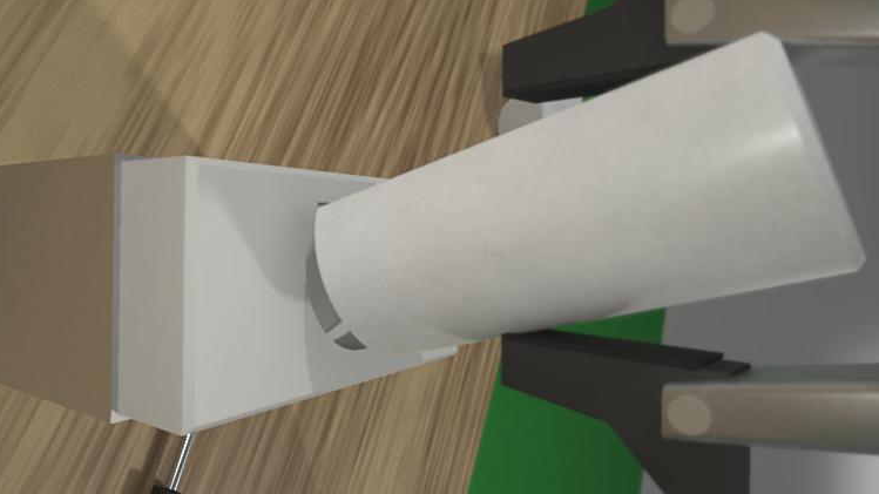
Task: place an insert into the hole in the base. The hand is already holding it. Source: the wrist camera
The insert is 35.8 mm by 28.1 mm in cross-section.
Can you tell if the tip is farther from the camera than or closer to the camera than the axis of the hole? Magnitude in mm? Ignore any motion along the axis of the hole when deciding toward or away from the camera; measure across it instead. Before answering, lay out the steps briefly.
Tip at [373, 262], hole at [363, 258]
Gap along the axis ≈ 5.7 mm
Pushed straight in, it lands at [348, 261]
Its miss has a component of 14.7 px closer to the camera
Scale that way ≈ 2.92 px/mm
Offset = 14.7 / 2.92 = 5.0 mm
=> 5.0 mm closer
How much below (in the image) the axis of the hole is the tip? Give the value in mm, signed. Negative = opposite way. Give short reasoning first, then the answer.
Tip at [373, 262], hole at [363, 258]
Gap along the axis ≈ 5.7 mm
Pushed straight in, it lands at [348, 261]
Its miss has a component of 3.8 px down in the image
Scale that way ≈ 5.07 px/mm
Offset = 3.8 / 5.07 = 0.7 mm
=> 0.7
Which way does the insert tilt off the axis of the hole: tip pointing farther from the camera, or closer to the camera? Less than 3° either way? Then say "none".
none
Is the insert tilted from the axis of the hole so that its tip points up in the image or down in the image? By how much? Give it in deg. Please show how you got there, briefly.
Tip at [373, 262]
50 mm back along its center line: [659, 175]
If it were straight, that would be at [676, 279]
The difference has a component of 103.4 px up in the image
At about 7.16 px/mm, that's 103.4 / 7.16 = 14.4 mm
Its tail end leans asin(14.4 / 50) = 17° that way, so its tip points down in the image
=> 17° down
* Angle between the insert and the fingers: 19°
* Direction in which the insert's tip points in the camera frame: [-0.72, 0.28, 0.64]
